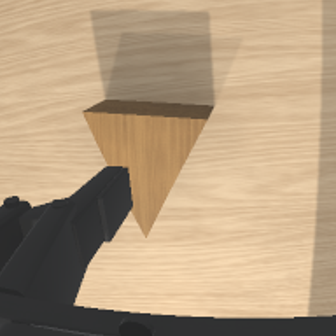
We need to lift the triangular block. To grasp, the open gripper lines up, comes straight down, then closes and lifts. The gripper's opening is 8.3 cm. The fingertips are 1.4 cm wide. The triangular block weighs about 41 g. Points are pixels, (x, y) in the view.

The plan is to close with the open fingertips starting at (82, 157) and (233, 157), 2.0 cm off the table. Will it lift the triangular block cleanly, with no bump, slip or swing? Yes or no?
Yes
